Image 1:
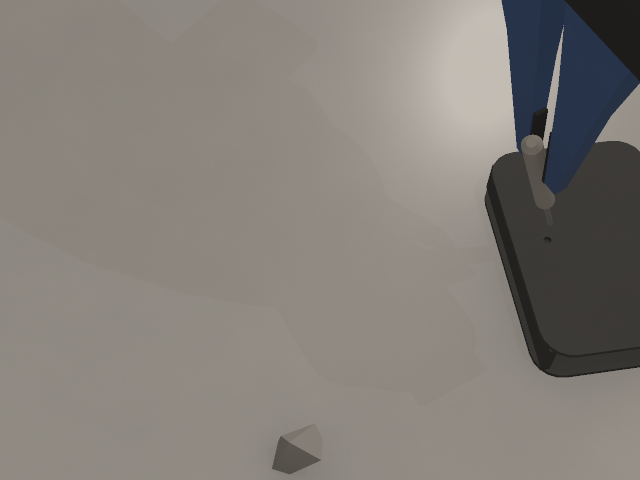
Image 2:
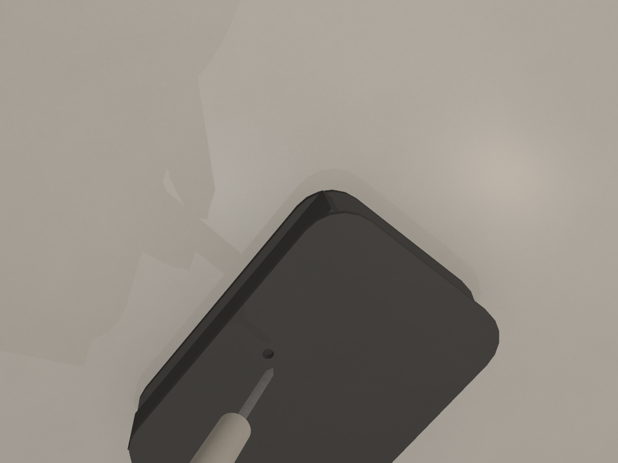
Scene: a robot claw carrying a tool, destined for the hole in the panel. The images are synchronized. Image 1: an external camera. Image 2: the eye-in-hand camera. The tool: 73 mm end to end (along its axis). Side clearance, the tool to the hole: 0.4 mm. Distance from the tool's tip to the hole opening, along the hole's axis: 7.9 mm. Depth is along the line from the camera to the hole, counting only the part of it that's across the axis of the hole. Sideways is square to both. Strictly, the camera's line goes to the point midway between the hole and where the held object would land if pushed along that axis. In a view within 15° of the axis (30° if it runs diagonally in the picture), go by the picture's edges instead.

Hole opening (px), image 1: (547, 239)
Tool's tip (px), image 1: (550, 225)
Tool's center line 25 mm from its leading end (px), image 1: (545, 200)
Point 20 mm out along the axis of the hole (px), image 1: (559, 209)
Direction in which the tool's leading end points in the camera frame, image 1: [0.28, 0.33, 0.90]
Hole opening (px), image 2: (268, 353)
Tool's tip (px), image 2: (272, 368)
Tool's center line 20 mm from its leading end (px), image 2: (244, 412)
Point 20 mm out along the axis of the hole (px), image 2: (274, 403)
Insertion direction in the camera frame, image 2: [-0.12, -0.35, 0.93]
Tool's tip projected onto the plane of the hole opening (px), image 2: (270, 350)
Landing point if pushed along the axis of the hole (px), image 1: (546, 237)
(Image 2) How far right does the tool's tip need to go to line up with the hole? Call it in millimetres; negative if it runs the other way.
-0.7
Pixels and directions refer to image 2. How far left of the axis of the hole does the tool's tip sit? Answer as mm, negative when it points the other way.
-0.7
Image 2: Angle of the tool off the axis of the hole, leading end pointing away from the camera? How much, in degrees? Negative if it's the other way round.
8
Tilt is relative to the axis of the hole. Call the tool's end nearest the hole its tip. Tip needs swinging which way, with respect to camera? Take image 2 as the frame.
Toward the camera.
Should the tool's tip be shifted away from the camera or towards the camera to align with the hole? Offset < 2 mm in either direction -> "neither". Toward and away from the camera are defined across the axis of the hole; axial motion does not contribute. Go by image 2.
neither
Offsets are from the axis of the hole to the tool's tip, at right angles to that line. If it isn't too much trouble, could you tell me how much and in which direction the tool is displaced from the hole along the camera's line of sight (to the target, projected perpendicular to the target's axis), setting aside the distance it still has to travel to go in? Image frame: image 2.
0.9 mm toward the camera
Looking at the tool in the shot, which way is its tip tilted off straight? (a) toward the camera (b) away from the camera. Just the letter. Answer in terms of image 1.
b
